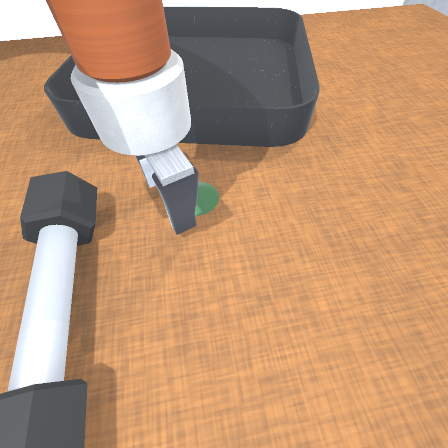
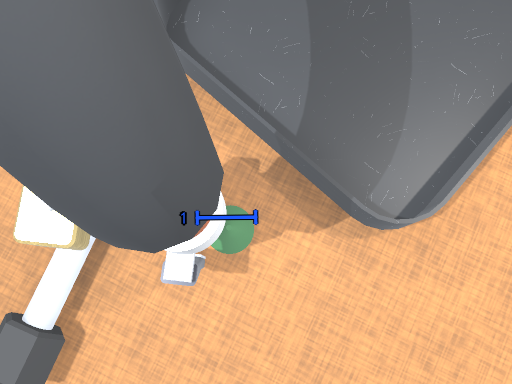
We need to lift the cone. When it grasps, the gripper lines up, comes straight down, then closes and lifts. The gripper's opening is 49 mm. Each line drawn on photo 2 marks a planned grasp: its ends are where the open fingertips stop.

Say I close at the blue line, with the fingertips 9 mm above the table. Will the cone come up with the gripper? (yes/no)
no

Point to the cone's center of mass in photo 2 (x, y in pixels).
[229, 228]
